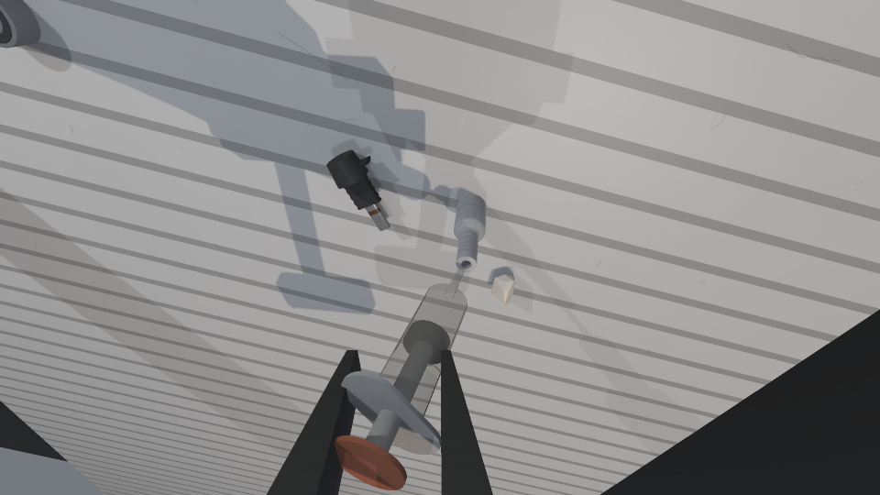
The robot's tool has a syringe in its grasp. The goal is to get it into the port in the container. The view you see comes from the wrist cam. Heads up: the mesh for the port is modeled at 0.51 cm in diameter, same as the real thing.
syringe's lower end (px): (462, 268)
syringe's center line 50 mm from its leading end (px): (425, 344)
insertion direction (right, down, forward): [0.12, -0.60, 0.79]
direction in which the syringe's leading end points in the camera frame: [0.32, -0.52, 0.79]
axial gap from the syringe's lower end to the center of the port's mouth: 1.3 mm
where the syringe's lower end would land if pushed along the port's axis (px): (462, 267)
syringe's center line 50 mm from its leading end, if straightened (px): (452, 355)
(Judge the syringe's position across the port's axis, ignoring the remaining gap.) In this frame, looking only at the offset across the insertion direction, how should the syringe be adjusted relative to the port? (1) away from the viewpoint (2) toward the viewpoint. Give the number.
2
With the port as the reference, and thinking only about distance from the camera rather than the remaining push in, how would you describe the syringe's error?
Further from the camera than the target
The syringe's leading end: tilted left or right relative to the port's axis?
right
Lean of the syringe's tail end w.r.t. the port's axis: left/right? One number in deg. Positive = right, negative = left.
-12
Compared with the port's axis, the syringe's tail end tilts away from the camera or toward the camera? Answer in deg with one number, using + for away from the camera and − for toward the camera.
-4
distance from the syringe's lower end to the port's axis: 2.6 mm
